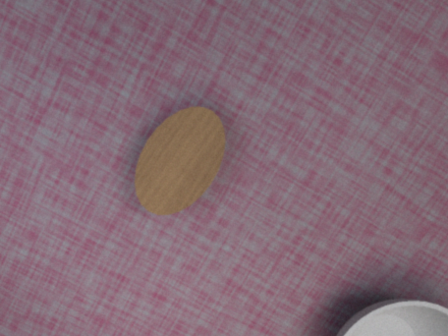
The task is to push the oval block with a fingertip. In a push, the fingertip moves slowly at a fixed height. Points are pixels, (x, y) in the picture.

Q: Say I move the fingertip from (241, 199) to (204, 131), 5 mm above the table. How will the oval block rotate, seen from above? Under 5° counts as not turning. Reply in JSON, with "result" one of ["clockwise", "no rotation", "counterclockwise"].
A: {"result": "counterclockwise"}
